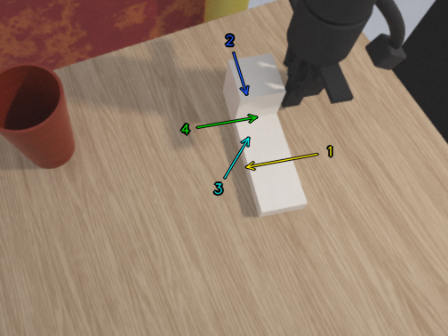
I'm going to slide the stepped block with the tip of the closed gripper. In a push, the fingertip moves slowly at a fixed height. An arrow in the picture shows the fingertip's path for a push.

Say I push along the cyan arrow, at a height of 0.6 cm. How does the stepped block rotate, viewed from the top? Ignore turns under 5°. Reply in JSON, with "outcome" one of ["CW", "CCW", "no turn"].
{"outcome": "CCW"}
